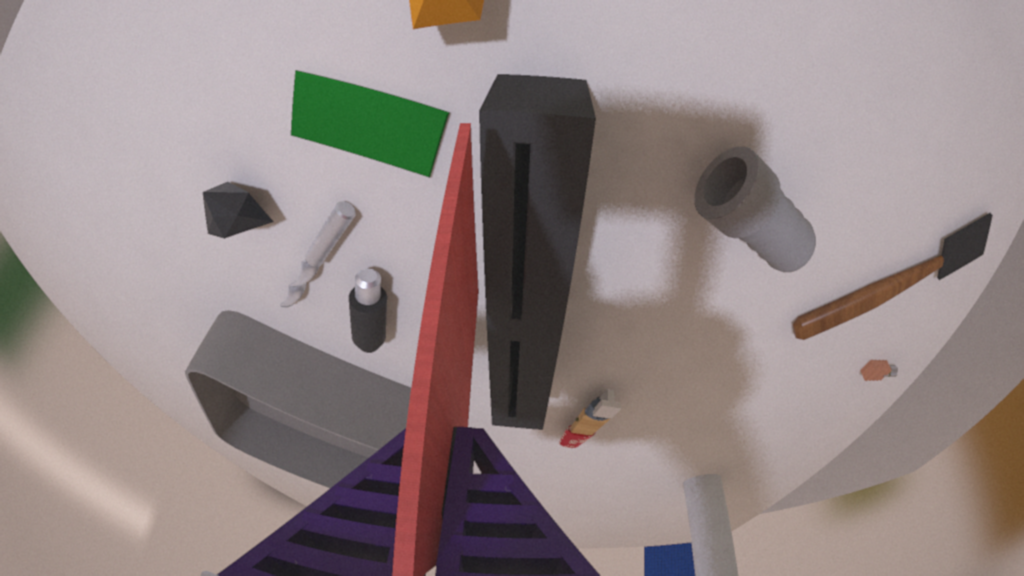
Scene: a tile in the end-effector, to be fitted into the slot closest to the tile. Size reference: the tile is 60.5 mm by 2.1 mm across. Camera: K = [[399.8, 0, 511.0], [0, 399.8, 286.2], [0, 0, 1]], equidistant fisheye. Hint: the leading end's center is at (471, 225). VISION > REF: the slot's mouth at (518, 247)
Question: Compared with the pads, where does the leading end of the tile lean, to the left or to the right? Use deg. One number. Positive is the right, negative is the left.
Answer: 0

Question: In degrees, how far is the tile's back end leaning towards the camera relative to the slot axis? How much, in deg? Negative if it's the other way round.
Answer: -11

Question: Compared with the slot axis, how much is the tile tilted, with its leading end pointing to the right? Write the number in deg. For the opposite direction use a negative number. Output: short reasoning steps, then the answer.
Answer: Leading end at (471, 225)
50 mm back along its center line: (449, 430)
If it were straight, that would be at (421, 409)
The difference has a component of 28.2 px to the right
At about 5.69 px/mm, that's 28.2 / 5.69 = 5.0 mm
Its back end leans asin(5.0 / 50) = 6° that way, so its leading end points to the left
Final answer: -6

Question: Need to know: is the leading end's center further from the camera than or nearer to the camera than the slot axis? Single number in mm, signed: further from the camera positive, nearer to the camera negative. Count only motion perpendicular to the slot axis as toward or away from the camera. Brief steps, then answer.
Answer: Leading end at (471, 225), slot at (518, 247)
Gap along the axis ≈ 6.1 mm
Pushed straight in, it lands at (475, 211)
Its miss has a component of 26.8 px nearer to the camera
Scale that way ≈ 2.96 px/mm
Offset = 26.8 / 2.96 = 9.1 mm
Final answer: -9.1

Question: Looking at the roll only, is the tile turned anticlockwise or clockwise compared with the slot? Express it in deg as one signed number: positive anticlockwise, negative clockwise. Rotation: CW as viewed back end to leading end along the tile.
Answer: -2

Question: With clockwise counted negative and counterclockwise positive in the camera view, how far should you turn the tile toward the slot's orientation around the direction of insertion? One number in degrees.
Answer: +2°
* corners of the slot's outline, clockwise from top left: (515, 144), (530, 144), (521, 320), (510, 319)
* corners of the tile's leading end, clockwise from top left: (460, 124), (471, 124), (478, 290), (472, 290)
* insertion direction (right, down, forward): [0.10, -0.71, 0.70]
